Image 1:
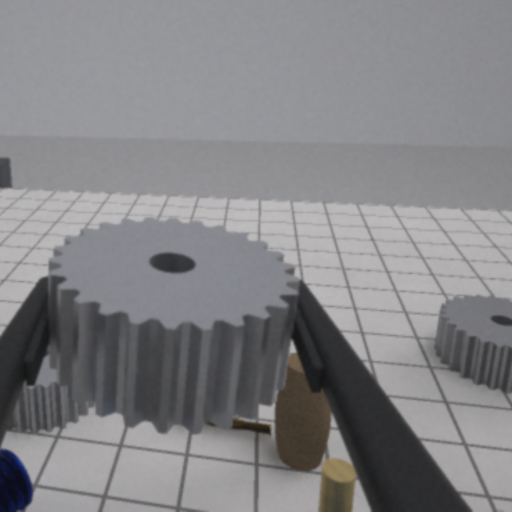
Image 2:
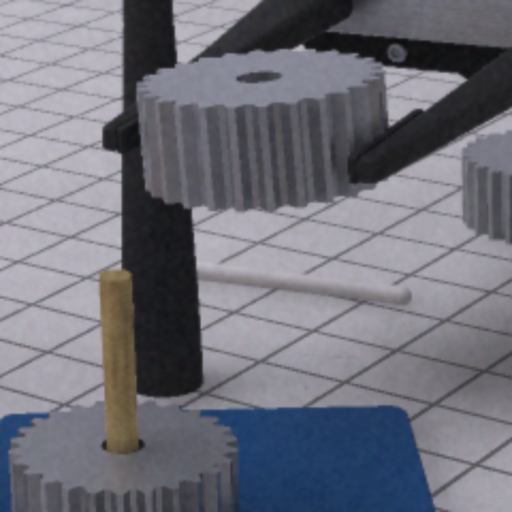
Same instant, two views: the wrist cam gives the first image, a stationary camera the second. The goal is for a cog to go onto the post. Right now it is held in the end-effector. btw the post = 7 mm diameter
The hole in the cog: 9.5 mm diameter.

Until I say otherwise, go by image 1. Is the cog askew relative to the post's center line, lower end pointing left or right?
left

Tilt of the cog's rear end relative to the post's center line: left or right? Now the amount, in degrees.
right, 4°
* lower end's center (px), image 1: (165, 351)
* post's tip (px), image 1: (338, 469)
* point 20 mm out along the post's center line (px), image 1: (346, 391)
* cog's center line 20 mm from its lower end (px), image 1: (171, 266)
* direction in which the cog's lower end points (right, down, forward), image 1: [-0.04, 0.95, 0.31]
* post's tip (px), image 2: (115, 275)
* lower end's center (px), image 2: (267, 176)
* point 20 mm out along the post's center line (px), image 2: (110, 186)
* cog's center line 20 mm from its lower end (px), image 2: (259, 81)
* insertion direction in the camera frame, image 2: [0.07, 0.98, 0.21]
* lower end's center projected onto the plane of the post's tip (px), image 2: (271, 303)
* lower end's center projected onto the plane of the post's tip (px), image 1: (166, 457)
